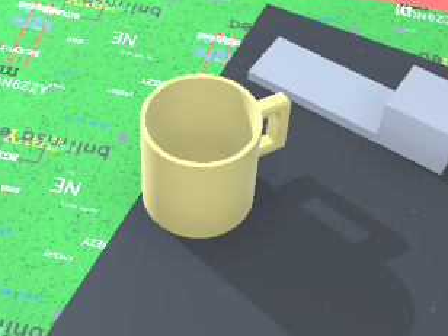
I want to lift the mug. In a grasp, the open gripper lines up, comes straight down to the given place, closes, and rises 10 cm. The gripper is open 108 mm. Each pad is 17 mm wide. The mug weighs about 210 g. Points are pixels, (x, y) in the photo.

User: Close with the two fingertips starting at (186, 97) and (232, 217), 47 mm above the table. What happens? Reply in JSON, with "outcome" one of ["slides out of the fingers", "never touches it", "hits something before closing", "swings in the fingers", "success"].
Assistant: {"outcome": "success"}
